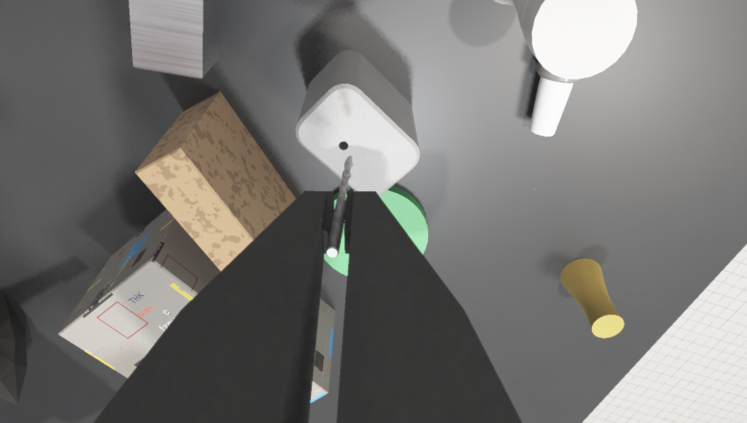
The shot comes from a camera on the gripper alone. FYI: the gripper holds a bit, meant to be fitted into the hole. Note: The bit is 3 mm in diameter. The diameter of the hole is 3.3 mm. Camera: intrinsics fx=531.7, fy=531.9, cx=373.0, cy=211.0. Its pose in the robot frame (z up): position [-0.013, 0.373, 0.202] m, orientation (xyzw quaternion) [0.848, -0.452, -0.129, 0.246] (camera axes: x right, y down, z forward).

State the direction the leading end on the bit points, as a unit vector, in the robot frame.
[-0.01, -0.06, -1.00]
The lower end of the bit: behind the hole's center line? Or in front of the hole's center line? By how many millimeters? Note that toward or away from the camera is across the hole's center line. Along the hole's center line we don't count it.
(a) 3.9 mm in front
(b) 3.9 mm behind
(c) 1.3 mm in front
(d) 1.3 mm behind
a
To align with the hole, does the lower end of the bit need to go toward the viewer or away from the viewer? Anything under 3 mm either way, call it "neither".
Away
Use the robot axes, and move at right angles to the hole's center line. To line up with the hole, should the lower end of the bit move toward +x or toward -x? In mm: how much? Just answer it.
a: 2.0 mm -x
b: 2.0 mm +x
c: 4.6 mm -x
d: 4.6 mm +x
c
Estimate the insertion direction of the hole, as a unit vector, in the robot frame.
[0.00, 0.00, -1.00]
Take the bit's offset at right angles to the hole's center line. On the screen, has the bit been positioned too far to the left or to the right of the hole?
It has been positioned too far to the right.
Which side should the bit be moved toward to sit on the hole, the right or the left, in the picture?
left
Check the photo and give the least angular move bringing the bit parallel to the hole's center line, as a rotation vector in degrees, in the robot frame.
[4, -1, 0]
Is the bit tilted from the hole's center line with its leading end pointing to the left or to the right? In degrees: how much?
Right, 3 deg
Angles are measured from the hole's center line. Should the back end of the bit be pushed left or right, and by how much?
Right, 3°
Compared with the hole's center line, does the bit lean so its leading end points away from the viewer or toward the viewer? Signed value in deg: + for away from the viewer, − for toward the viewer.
2
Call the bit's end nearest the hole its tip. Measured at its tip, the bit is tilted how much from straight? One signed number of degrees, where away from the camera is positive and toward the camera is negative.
+2°
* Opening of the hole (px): [343, 145]
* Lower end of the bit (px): [350, 159]
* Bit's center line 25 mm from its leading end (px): [342, 198]
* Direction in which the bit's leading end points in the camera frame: [0.04, -0.49, 0.87]
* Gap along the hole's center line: 17.8 mm
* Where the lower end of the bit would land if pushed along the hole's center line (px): [352, 135]
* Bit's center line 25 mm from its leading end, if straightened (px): [347, 201]
